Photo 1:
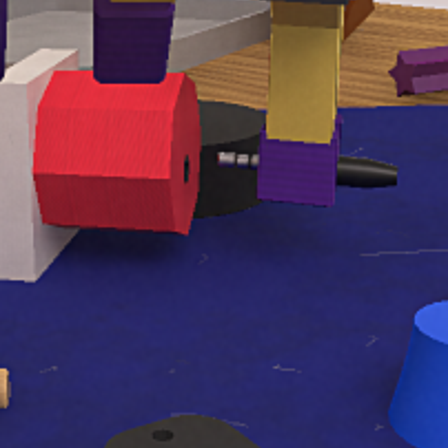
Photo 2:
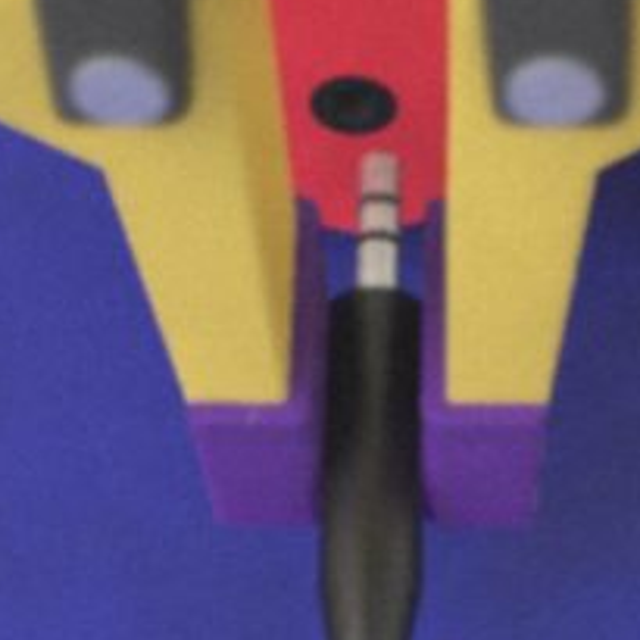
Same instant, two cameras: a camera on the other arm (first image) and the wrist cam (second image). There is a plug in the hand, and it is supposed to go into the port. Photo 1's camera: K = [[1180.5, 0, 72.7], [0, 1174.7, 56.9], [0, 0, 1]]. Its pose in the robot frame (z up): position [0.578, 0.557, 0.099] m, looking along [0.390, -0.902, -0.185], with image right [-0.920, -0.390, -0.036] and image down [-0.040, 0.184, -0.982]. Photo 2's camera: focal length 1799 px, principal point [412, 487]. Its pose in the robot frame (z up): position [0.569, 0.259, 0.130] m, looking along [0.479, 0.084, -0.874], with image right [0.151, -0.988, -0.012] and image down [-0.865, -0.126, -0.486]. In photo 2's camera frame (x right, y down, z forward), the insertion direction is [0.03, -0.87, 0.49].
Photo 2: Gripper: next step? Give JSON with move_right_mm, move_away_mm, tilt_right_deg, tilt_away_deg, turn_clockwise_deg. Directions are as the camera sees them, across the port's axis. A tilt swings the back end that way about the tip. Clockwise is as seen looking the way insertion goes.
{"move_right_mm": -2.4, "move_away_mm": 2.5, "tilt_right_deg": -1, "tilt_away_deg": -3, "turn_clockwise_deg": 0}
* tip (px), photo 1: [217, 159]
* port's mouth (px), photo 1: [186, 169]
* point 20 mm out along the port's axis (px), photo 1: [265, 172]
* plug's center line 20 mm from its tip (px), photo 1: [297, 166]
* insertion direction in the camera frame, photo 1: [-0.96, -0.02, 0.28]
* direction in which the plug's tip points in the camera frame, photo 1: [-0.97, -0.07, 0.25]
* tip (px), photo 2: [380, 160]
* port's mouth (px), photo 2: [353, 105]
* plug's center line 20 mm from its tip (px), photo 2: [375, 380]
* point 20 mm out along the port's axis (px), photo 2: [341, 304]
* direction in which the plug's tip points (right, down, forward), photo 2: [0.01, -0.90, 0.43]
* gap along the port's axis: 8 mm
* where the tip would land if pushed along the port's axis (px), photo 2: [384, 87]
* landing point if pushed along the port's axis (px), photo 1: [188, 157]

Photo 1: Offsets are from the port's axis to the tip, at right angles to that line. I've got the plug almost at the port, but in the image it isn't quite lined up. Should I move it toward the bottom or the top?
bottom

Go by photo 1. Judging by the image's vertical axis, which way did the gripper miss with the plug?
Up
